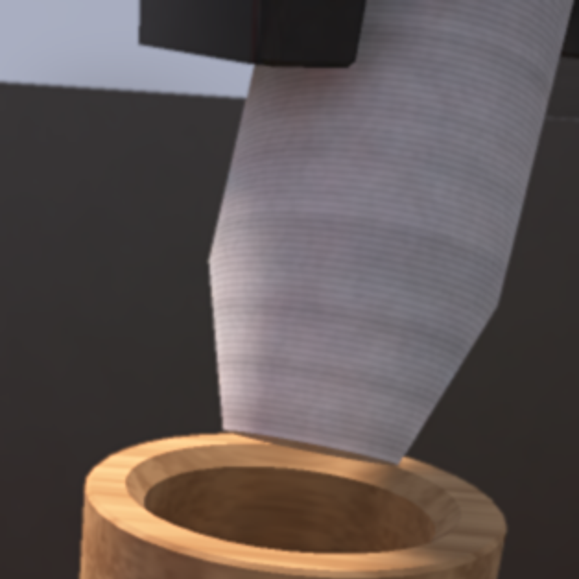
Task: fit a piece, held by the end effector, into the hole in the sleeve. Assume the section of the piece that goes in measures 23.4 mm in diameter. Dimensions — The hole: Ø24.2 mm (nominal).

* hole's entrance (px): [287, 491]
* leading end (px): [309, 447]
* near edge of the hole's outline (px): [280, 542]
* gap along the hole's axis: 3.6 mm
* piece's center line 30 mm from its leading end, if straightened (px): [358, 69]
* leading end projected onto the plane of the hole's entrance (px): [304, 487]
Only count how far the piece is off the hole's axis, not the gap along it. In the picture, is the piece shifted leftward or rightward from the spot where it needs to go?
It's shifted rightward.
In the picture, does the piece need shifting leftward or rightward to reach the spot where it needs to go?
It needs shifting leftward.
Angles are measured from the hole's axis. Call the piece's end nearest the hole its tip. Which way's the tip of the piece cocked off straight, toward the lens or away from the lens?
Toward
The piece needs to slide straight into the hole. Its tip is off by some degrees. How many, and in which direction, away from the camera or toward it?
19 degrees, toward the camera.
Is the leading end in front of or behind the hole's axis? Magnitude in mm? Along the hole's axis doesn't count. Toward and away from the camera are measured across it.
behind, 1.6 mm
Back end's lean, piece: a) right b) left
a
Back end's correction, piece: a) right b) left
b
